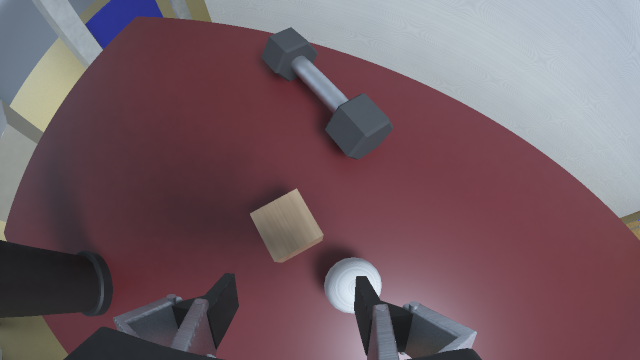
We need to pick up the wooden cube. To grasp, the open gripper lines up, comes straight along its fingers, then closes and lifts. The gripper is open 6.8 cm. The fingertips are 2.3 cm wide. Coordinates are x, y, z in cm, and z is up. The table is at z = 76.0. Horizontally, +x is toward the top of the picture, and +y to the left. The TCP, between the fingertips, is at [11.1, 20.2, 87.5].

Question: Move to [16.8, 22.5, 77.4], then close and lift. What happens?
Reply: A finger hits the wooden cube on the way in.

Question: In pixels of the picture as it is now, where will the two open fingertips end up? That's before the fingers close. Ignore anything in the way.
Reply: [247, 223] and [314, 224]

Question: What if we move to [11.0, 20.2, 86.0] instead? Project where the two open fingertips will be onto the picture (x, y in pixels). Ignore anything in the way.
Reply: [243, 290] and [351, 292]

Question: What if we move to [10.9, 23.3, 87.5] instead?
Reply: [189, 288] and [299, 297]

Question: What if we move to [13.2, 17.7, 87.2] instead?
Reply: [279, 258] and [394, 256]

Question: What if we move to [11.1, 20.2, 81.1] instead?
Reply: [260, 284] and [342, 285]
